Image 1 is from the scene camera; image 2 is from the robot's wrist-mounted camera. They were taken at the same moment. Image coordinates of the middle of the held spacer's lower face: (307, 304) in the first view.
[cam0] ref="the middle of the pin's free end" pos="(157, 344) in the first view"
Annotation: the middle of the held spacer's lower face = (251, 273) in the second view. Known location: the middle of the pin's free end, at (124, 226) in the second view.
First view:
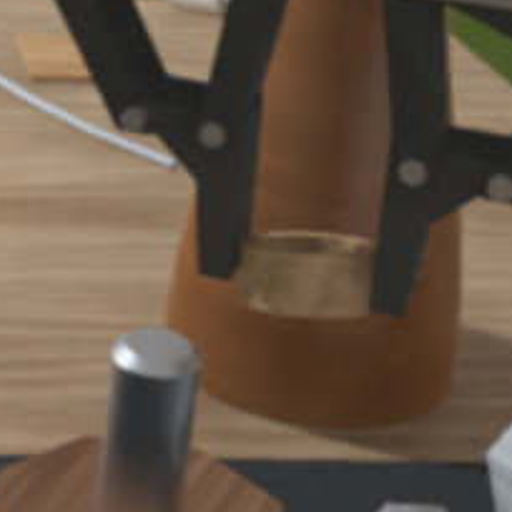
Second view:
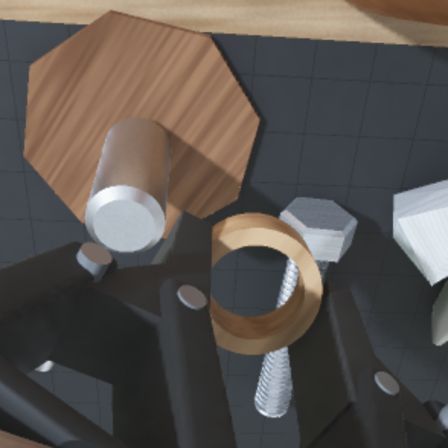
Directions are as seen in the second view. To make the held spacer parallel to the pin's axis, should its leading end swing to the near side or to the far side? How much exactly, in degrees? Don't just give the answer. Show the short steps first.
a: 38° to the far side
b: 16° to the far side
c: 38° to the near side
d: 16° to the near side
Leading end at (251, 273)
10 mm back along its center line: (254, 291)
If it were straight, that would be at (254, 304)
The difference has a component of 11.6 px to the near side
At about 4.17 px/mm, that's 11.6 / 4.17 = 2.8 mm
Its rear end leans asin(2.8 / 10) = 16° that way, so its leading end points to the far side
Final answer: d
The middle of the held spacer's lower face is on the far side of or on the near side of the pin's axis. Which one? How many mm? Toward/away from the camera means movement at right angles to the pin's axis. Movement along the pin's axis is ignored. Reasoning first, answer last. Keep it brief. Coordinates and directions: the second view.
The second view: leading end at (251, 273), pin at (124, 226)
The first view: leading end at (307, 304), pin at (157, 344)
Let g be the gap along the axis, d the offset away from the second view's camera, and s the offset to the right in the second view
s ≈ 26.7 mm
In the second view it looks 4.6 mm out along the axis: 0.53 g + 0.83 d - 0.15 s = 4.6
In the first view it looks 10.9 mm out along the axis: 0.88 g - 0.47 d + 0.1 s = 10.9
Solving: g = 11.1 mm, d = 3.3 mm
Final answer: 3.3 mm to the far side
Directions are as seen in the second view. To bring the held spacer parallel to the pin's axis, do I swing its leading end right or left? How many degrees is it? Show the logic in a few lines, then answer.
Leading end at (251, 273)
10 mm back along its center line: (254, 291)
If it were straight, that would be at (254, 304)
The difference has a component of 1.4 px left
At about 5.19 px/mm, that's 1.4 / 5.19 = 0.3 mm
Its rear end leans asin(0.3 / 10) = 2° that way, so its leading end points right
Final answer: 2° left
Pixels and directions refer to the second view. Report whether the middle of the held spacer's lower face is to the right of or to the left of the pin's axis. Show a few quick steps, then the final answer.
Leading end at (251, 273), pin at (124, 226)
Gap along the axis ≈ 11.1 mm
Pushed straight on, it lands at (248, 244)
Its miss has a component of 124.5 px right
Scale that way ≈ 4.67 px/mm
Offset = 124.5 / 4.67 = 26.7 mm
Final answer: right
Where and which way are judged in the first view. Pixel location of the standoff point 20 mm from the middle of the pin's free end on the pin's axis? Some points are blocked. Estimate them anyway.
(168, 248)
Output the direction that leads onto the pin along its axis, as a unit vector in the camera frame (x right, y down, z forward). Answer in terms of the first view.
[-0.09, 0.96, 0.28]
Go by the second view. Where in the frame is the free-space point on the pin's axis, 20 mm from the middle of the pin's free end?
(114, 282)
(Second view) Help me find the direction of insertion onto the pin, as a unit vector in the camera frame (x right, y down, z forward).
[-0.05, -0.60, 0.80]
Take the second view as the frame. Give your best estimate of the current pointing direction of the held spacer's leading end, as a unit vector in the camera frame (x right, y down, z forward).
[-0.04, -0.36, 0.93]
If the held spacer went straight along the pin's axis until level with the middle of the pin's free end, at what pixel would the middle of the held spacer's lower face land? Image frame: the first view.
(300, 357)
